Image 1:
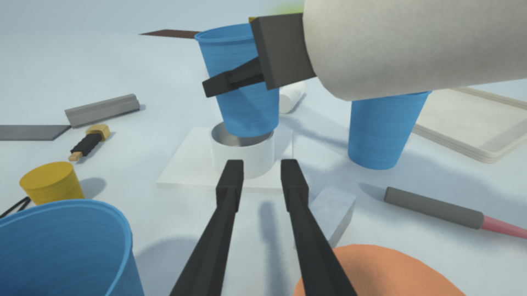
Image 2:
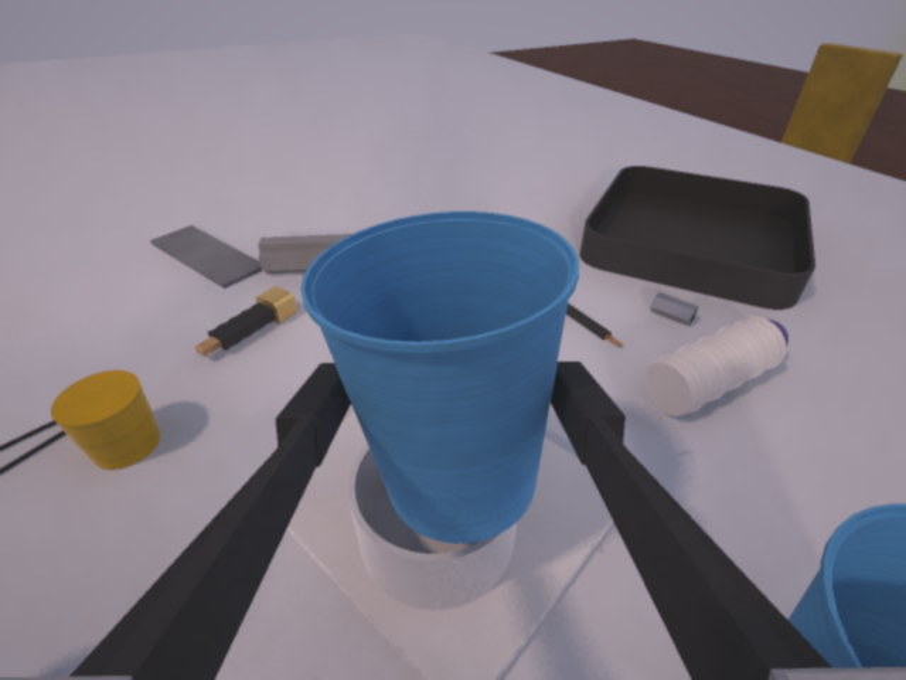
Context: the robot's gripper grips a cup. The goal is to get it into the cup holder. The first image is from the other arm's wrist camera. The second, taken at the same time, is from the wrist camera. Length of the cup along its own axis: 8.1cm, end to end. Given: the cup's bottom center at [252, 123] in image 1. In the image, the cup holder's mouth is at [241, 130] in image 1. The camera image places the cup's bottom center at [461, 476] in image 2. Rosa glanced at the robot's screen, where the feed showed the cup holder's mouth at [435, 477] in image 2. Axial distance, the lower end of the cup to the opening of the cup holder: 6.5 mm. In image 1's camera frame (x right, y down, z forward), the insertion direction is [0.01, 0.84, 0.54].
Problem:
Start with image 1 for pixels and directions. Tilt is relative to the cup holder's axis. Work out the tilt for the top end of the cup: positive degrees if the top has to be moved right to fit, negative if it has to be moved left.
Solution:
+5°
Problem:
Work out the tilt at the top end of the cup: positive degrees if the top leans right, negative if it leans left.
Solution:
-5°
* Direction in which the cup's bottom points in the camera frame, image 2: [0.08, 0.81, 0.58]
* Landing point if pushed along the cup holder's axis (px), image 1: [252, 129]
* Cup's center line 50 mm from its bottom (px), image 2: [449, 362]
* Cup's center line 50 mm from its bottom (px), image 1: [244, 70]
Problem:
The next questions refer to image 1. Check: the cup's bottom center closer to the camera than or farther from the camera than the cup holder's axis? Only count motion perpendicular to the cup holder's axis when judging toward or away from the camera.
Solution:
Farther
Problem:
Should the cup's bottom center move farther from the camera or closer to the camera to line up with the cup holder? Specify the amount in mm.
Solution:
Closer, 1.4 mm
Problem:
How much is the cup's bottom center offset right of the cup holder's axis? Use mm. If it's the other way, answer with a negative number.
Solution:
+10.4
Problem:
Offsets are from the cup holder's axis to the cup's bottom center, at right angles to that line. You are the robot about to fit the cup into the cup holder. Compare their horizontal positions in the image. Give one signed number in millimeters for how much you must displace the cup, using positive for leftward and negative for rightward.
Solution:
+10.4 mm
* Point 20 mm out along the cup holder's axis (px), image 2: [433, 440]
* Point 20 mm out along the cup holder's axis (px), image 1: [240, 111]
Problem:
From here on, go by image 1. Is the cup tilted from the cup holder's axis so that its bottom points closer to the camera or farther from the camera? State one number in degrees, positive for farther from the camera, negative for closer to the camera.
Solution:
0
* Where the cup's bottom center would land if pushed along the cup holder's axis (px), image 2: [461, 488]
